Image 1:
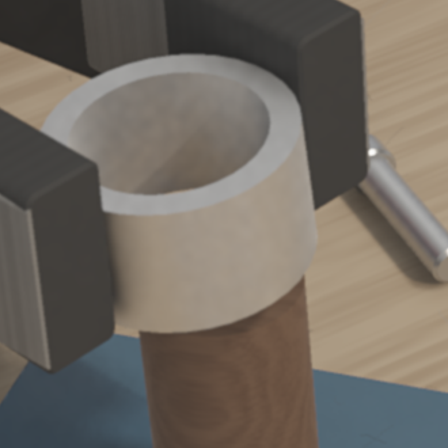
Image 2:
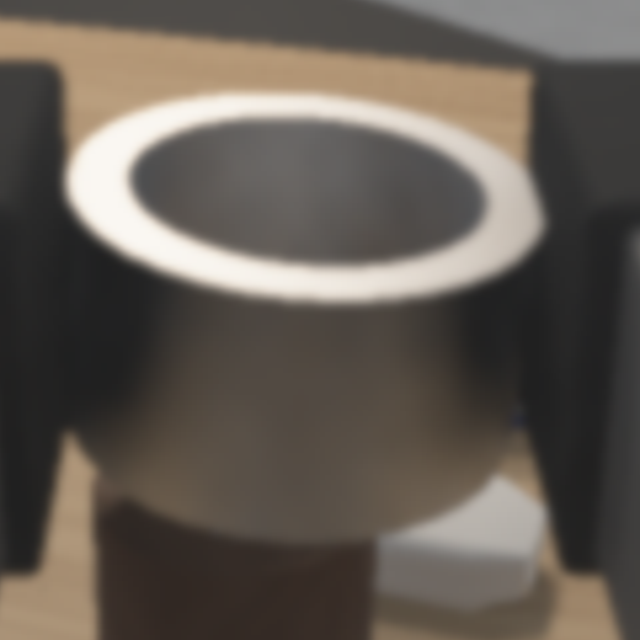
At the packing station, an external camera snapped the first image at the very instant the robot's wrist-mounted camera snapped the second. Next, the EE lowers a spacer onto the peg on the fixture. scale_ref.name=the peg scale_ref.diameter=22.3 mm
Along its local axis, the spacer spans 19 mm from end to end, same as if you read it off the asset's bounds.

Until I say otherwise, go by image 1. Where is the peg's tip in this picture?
(219, 282)
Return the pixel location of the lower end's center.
(189, 249)
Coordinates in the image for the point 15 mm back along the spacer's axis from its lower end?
(173, 156)
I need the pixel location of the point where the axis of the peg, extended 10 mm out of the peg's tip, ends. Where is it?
(212, 220)
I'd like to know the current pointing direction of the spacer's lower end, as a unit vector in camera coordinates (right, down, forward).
[0.10, 0.78, 0.61]
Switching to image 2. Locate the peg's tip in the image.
(236, 489)
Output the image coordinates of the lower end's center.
(288, 414)
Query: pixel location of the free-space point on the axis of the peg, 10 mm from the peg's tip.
(237, 376)
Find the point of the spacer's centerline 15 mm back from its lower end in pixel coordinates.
(303, 233)
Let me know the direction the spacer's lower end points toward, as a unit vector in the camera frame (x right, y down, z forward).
[-0.07, 0.91, 0.40]
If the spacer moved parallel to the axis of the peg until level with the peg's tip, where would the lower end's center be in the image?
(286, 495)
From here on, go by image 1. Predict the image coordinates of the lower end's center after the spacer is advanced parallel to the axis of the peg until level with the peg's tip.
(194, 294)
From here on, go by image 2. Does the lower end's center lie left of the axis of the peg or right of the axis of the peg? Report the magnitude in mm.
Right, 3.8 mm
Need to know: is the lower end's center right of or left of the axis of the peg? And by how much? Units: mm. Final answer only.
Right, 3.8 mm
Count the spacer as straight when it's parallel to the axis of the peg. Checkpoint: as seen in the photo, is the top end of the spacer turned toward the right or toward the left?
right
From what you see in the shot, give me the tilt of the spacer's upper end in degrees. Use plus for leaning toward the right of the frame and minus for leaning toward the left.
2.9°
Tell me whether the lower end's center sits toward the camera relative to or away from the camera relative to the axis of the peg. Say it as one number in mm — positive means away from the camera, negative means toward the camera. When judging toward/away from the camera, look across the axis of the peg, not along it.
-0.7
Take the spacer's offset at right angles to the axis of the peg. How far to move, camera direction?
0.7 mm away from the camera.
